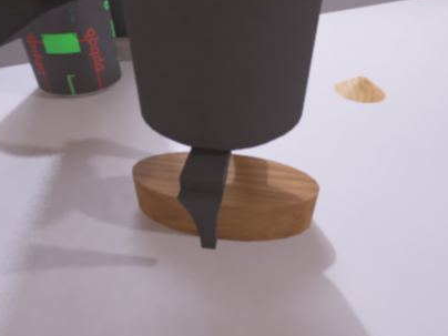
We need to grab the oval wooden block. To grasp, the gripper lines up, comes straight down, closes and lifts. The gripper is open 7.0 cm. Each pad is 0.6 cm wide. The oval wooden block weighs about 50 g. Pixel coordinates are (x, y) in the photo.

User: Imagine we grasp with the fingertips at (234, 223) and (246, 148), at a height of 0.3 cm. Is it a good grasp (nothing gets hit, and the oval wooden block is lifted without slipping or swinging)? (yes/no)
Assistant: no
